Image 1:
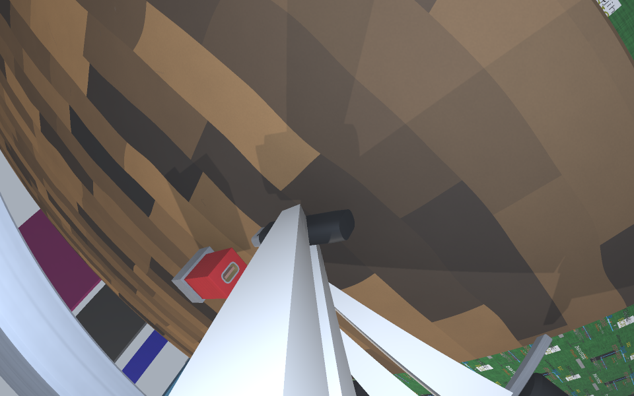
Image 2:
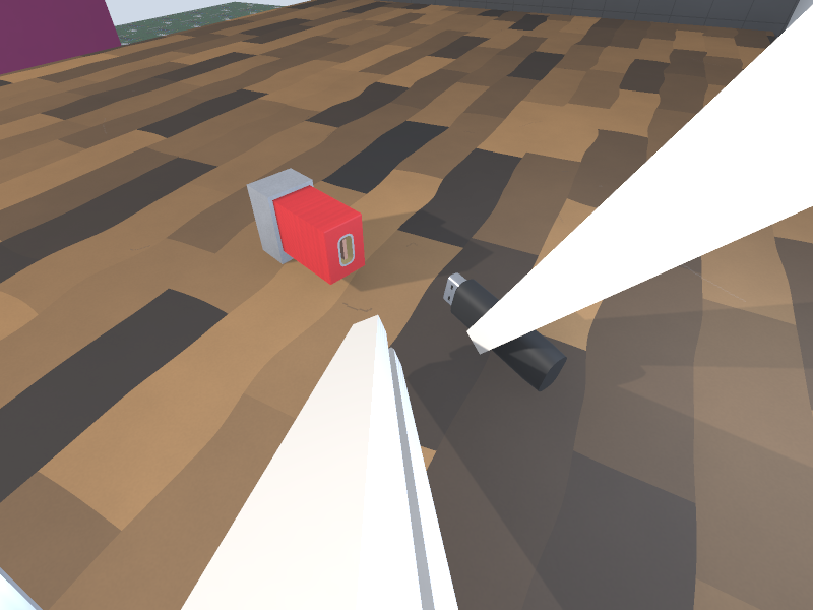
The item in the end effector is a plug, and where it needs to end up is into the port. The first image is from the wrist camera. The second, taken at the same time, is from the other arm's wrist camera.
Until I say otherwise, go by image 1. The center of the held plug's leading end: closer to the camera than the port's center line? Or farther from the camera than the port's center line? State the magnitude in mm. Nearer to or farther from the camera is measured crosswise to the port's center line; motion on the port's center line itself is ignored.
5 mm closer
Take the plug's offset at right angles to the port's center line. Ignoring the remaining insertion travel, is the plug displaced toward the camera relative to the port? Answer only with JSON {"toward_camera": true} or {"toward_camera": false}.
{"toward_camera": true}
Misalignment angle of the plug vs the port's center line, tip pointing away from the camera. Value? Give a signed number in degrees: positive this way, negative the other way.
-8
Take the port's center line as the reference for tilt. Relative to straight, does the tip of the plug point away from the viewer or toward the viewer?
toward
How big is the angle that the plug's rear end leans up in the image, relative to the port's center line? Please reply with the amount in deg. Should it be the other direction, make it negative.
-5
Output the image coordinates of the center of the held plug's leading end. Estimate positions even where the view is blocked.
[258, 237]
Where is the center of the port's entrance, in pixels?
[230, 272]
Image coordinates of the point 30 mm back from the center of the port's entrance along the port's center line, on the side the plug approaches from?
[261, 267]
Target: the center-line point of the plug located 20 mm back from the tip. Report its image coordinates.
[291, 232]
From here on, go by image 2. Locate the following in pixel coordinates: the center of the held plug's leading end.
[450, 285]
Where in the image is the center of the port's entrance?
[346, 250]
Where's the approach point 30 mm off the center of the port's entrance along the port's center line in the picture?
[400, 284]
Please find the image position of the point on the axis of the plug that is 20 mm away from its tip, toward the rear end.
[488, 319]
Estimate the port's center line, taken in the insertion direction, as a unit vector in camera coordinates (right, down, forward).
[-0.71, -0.47, 0.53]
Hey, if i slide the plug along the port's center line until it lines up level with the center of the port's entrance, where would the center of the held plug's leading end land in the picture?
[376, 242]
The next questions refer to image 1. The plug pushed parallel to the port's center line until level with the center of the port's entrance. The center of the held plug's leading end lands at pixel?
[217, 248]
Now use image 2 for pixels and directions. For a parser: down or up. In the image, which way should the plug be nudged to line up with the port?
down
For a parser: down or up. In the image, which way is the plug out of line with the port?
up
